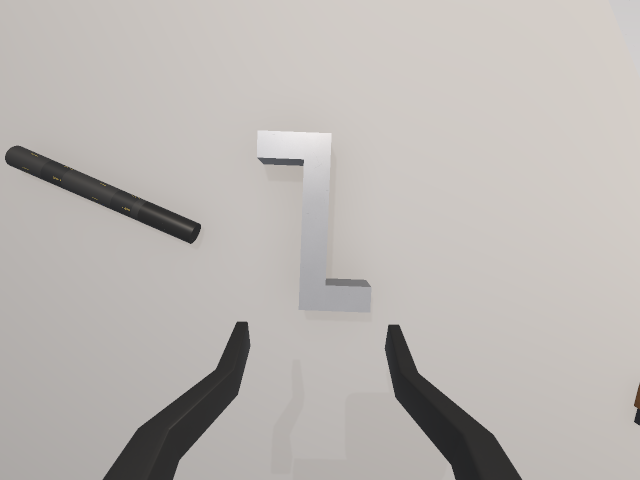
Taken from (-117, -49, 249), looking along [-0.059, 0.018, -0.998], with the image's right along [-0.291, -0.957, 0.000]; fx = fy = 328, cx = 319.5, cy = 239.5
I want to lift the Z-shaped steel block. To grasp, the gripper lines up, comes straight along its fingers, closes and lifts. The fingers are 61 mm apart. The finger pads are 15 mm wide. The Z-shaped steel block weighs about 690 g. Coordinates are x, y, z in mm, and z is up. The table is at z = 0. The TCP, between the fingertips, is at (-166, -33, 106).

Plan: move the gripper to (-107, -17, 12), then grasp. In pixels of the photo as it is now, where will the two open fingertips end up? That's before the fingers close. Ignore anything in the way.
(230, 218) and (315, 220)

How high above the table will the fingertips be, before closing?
12 mm

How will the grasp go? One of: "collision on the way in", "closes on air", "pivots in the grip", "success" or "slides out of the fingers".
collision on the way in

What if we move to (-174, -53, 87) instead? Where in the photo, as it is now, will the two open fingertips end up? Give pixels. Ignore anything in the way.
(299, 325) and (420, 328)

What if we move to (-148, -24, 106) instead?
(216, 302) and (354, 305)

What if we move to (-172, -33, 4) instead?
(280, 294) and (361, 295)

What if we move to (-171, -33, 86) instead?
(260, 329) and (381, 331)

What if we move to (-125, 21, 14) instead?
(188, 257) and (272, 258)

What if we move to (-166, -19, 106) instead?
(218, 344) and (356, 346)

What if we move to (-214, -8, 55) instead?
(251, 390) and (351, 392)

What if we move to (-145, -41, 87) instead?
(259, 276) and (381, 278)
